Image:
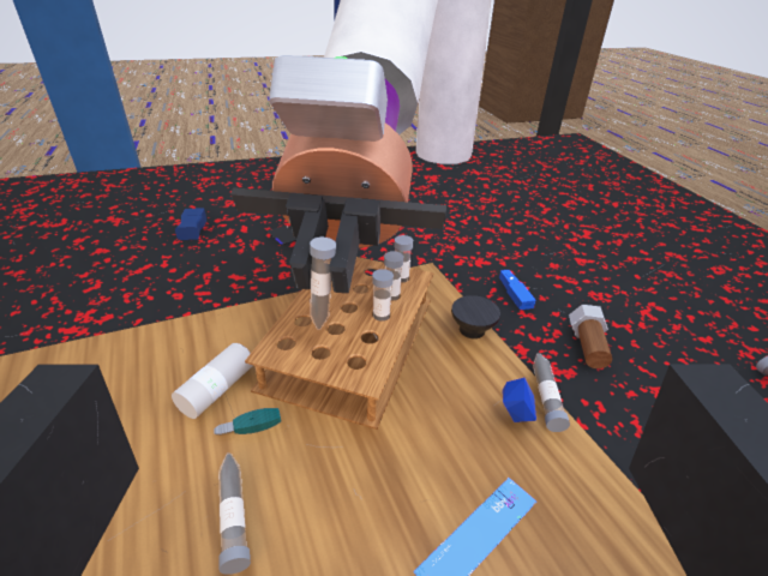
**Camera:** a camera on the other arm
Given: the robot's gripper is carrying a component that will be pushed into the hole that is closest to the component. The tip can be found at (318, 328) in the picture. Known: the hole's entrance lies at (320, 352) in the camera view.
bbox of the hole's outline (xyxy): [311, 345, 330, 358]
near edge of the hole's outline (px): (321, 358)
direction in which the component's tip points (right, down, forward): [-0.12, 0.80, 0.59]
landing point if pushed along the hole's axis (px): (320, 350)
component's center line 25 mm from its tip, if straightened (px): (316, 294)
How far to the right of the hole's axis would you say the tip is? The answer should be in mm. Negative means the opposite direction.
0
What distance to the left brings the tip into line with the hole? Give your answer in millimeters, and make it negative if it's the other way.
0
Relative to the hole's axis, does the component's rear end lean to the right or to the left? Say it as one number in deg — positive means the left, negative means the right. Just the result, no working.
-5
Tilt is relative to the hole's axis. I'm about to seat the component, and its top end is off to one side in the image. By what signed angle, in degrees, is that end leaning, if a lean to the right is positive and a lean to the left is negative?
5°
